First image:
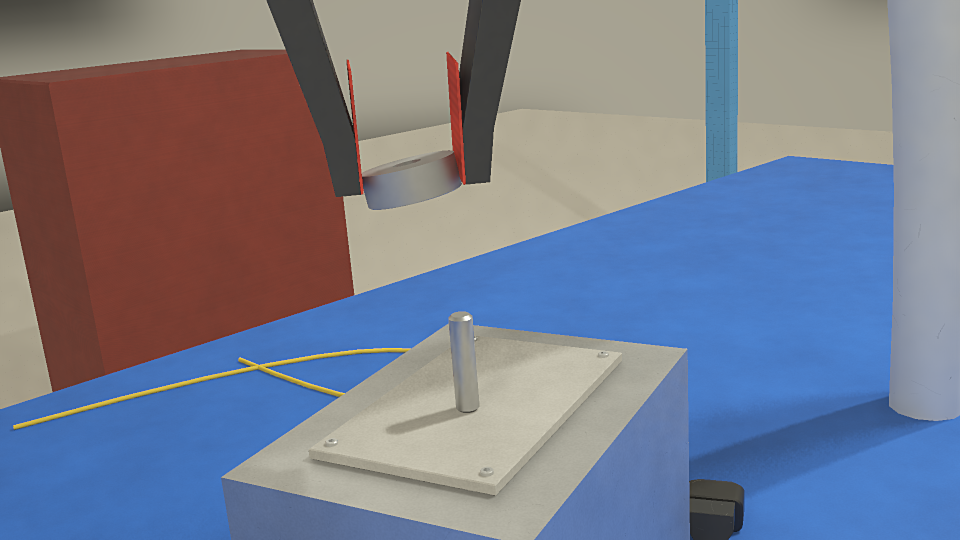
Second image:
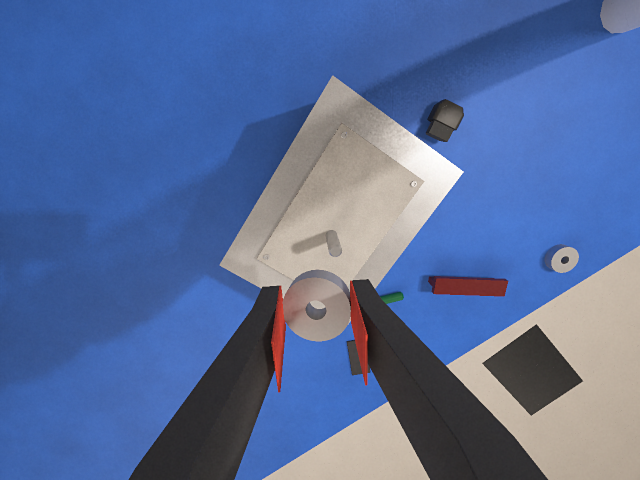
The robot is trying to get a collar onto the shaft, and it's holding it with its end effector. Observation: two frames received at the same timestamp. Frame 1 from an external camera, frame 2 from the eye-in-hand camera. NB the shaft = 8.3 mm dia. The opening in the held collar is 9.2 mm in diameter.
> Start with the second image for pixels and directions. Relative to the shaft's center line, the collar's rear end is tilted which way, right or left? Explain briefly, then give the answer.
Leading end at [319, 300]
10 mm back along its center line: [316, 309]
If it were straight, that would be at [319, 310]
The difference has a component of 3.4 px left
At about 2.26 px/mm, that's 3.4 / 2.26 = 1.5 mm
Its rear end leans asin(1.5 / 10) = 9° that way, so its leading end points right
=> left
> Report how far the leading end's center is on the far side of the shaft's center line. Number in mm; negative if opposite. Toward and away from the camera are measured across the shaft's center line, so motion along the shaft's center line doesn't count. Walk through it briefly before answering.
The second image: leading end at [319, 300], shaft at [335, 251]
The first image: leading end at [415, 195], shaft at [460, 314]
Let g be the gap along the axis, d the offset away from the second image's camera, and s the offset to the right in the second image
s ≈ -12.7 mm
In the second image it looks 20.3 mm out along the axis: 0.34 g + 0.94 d + 0.1 s = 20.3
In the first image it looks 38.4 mm out along the axis: 0.95 g - 0.32 d + 0.07 s = 38.4
Solving: g = 43.8 mm, d = 7.1 mm
=> 7.1
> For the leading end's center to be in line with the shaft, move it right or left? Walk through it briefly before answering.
Leading end at [319, 300], shaft at [335, 251]
Gap along the axis ≈ 44.0 mm
Pushed straight on, it lands at [316, 265]
Its miss has a component of 21.0 px left
Scale that way ≈ 1.65 px/mm
Offset = 21.0 / 1.65 = 12.7 mm
=> right
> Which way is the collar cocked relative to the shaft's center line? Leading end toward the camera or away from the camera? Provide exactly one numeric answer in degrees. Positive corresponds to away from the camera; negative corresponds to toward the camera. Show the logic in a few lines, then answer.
Leading end at [319, 300]
10 mm back along its center line: [316, 309]
If it were straight, that would be at [319, 310]
The difference has a component of 1.7 px toward the camera
At about 2.02 px/mm, that's 1.7 / 2.02 = 0.8 mm
Its rear end leans asin(0.8 / 10) = 5° that way, so its leading end points away from the camera
=> 5
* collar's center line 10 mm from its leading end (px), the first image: [407, 165]
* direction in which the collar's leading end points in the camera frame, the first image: [0.24, 0.94, 0.24]
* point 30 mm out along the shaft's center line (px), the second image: [340, 270]
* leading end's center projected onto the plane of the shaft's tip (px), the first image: [427, 326]
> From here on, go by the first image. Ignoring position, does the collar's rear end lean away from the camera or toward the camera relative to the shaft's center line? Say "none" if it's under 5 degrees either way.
none
